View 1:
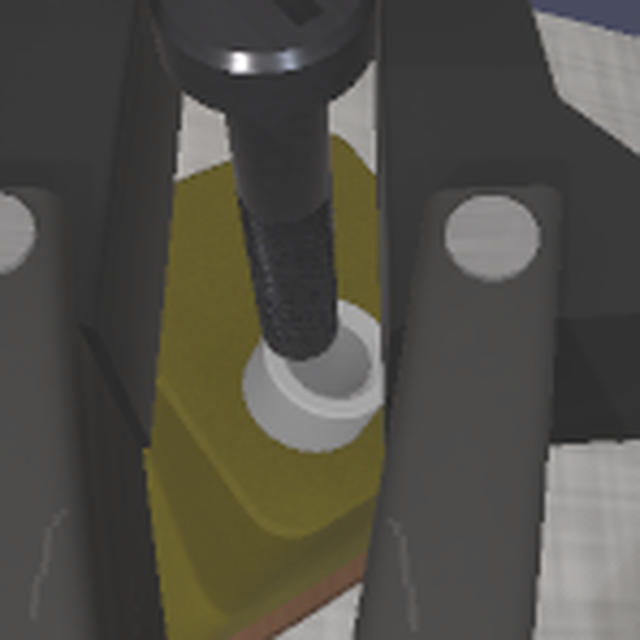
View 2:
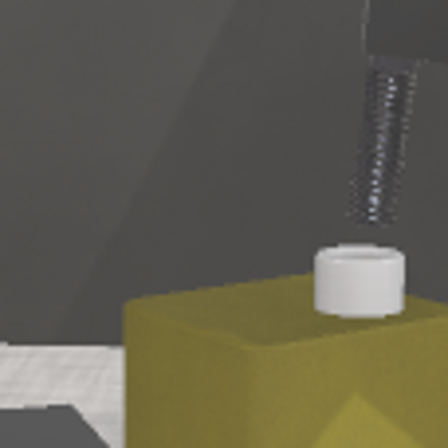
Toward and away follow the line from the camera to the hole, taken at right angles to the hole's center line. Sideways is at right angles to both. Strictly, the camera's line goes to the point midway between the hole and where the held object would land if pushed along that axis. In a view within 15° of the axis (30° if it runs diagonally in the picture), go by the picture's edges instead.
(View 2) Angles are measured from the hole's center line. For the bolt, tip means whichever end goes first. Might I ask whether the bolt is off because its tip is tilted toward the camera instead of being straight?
No
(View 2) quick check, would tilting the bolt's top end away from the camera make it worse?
no
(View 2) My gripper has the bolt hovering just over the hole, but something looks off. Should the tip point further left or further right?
Further right.
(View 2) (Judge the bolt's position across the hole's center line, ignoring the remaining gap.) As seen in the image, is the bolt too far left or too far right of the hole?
Too far right
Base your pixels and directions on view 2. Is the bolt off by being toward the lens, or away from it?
Toward the lens, 6 mm.
